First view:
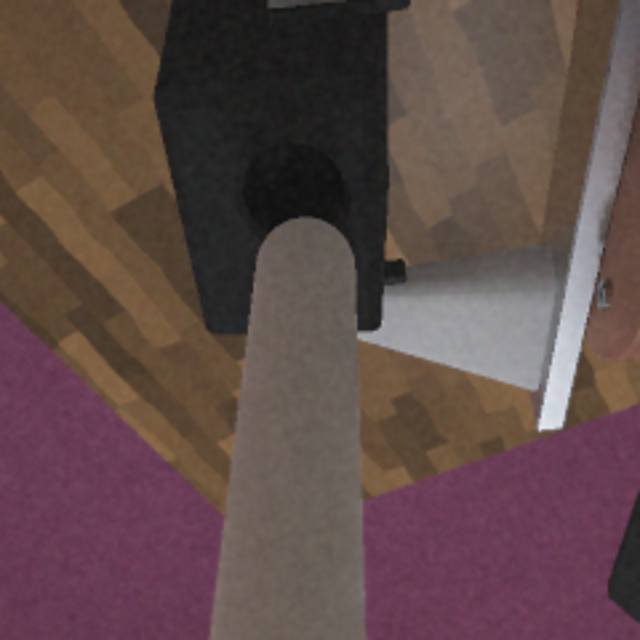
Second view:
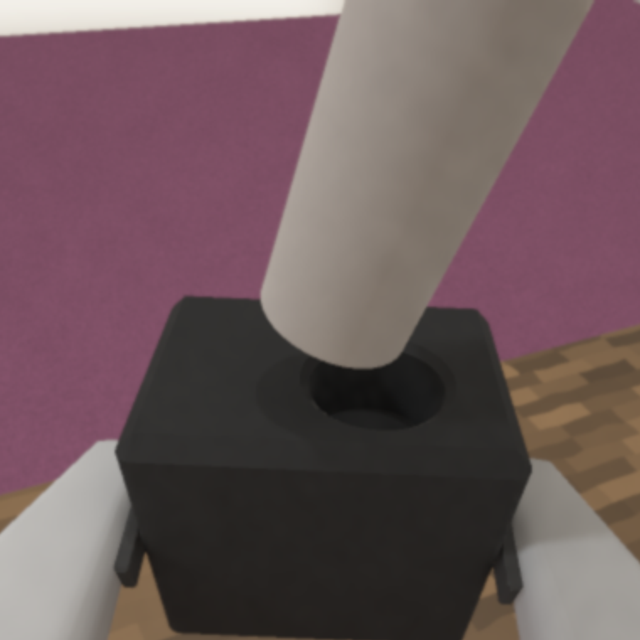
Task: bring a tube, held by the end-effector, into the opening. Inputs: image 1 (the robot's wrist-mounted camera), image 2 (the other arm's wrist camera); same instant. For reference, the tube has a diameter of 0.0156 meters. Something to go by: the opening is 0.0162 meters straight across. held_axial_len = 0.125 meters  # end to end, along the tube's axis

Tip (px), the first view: (305, 271)
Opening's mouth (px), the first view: (293, 198)
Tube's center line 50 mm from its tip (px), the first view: (297, 449)
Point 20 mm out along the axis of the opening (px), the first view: (283, 292)
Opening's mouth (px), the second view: (377, 378)
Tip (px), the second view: (335, 314)
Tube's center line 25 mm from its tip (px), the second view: (451, 32)
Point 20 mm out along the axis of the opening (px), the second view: (399, 200)
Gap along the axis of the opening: 9.3 mm
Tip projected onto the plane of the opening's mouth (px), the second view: (331, 387)
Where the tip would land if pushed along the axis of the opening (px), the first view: (309, 229)
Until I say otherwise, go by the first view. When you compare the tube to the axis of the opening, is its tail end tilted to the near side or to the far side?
Near side
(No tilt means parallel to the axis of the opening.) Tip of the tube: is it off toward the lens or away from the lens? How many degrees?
Away from the lens, 17°
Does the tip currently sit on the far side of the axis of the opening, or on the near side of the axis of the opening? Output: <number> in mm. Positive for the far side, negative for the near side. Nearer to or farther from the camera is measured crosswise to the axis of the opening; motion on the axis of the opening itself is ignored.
4.9
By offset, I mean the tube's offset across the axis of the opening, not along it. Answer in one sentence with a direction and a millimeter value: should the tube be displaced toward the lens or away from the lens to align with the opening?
It should be displaced 4.9 mm toward the lens.
